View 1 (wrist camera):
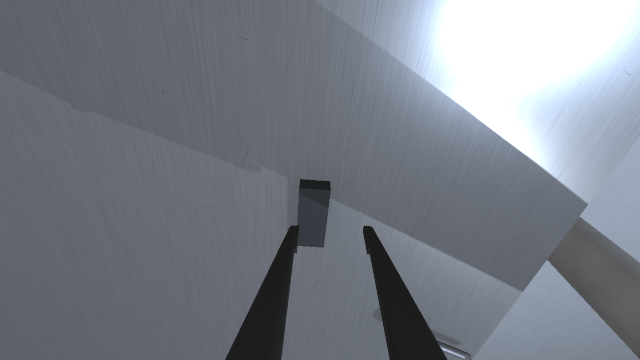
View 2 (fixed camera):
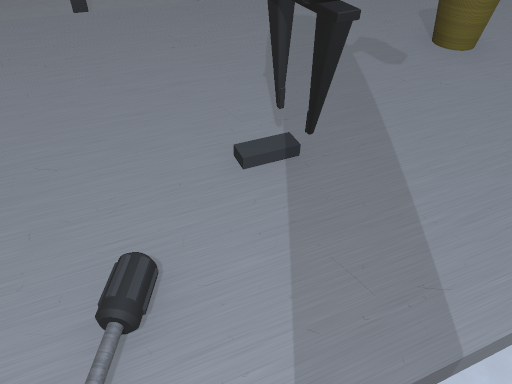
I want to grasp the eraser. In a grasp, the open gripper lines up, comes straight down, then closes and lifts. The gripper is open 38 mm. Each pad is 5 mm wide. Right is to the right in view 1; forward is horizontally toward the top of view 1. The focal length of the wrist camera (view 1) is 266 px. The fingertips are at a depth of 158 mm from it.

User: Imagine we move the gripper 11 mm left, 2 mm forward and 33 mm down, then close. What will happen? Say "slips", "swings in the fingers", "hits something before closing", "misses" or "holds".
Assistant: holds

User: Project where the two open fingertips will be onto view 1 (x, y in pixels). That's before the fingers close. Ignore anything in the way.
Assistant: (287, 192) and (341, 193)
